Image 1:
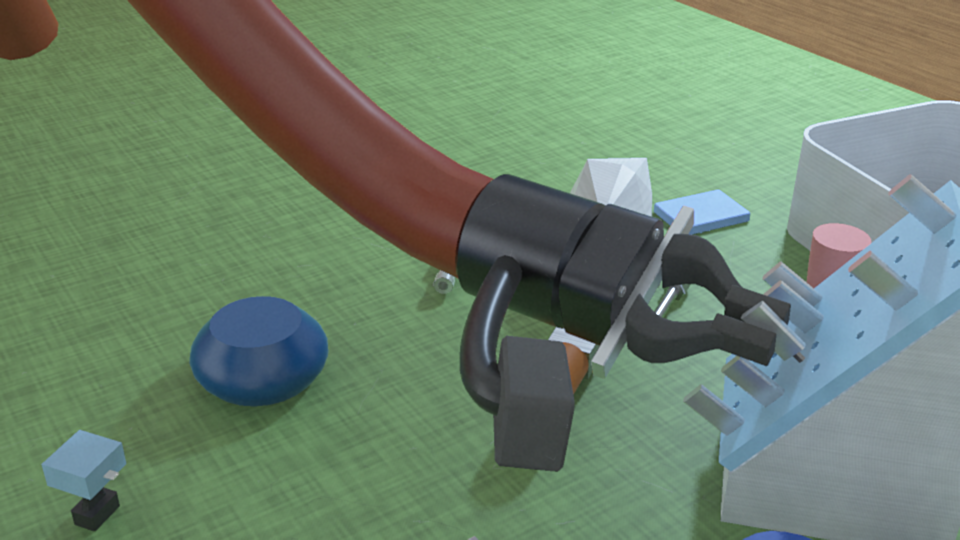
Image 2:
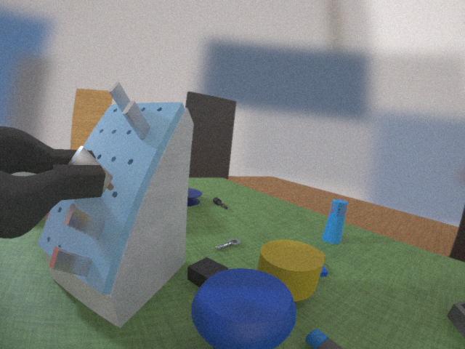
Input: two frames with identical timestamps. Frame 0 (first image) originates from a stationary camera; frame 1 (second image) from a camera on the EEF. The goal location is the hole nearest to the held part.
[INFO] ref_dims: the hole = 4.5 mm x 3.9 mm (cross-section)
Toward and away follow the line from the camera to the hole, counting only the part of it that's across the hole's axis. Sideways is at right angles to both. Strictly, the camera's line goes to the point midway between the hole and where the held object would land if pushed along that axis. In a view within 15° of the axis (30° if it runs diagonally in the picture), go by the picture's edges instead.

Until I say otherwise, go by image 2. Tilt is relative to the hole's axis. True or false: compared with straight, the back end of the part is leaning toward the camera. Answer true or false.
false

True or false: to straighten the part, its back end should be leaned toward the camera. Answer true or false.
true

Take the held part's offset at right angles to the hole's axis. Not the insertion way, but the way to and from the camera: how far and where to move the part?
4.2 mm farther from the camera
